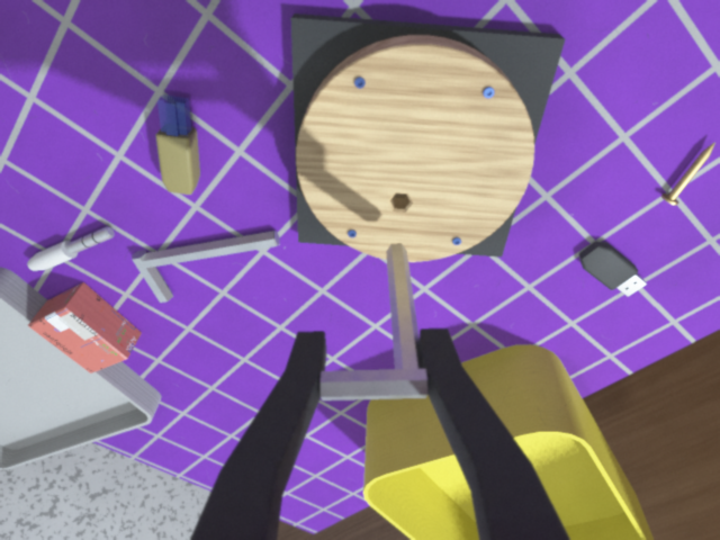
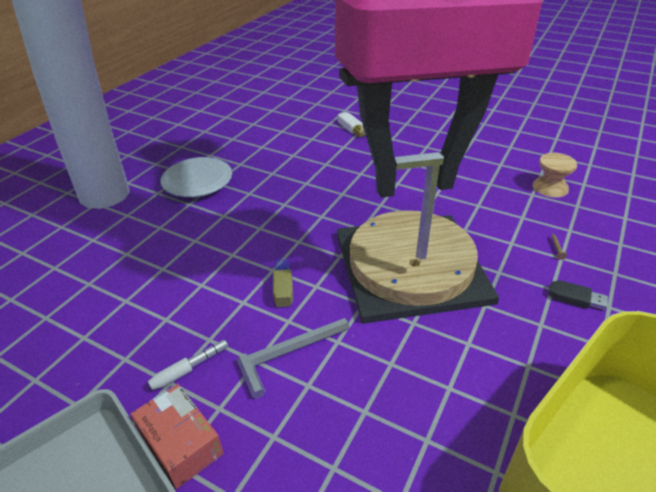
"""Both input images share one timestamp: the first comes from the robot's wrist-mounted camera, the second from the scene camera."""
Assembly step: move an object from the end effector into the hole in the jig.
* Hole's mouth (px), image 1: (400, 202)
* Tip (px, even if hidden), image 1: (396, 250)
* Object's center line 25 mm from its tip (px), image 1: (399, 282)
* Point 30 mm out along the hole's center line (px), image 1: (401, 239)
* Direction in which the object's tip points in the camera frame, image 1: [-0.01, -0.55, 0.83]
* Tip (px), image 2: (421, 256)
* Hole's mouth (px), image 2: (414, 261)
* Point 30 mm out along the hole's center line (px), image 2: (417, 232)
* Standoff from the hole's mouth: 18.2 mm
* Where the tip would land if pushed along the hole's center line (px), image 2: (418, 274)
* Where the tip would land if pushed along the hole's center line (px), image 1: (396, 227)
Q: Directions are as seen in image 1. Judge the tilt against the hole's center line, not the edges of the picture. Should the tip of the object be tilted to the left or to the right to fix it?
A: The tip should be tilted to the right.
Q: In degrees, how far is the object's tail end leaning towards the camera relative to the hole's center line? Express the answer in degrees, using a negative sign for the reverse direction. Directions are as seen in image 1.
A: 5
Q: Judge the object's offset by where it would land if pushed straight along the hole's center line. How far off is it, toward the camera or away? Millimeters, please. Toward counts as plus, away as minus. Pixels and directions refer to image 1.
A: -14.1 mm
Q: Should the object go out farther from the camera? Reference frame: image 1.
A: No
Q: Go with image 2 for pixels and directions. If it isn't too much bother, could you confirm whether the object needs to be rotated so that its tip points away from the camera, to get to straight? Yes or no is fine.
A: Yes
